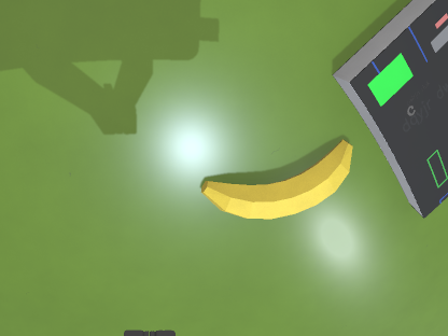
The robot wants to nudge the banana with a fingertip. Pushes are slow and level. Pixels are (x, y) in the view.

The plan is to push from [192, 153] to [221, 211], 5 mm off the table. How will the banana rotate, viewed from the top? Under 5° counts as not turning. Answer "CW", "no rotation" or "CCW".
CCW

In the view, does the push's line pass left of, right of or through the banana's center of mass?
Left of it

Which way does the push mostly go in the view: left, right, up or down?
down
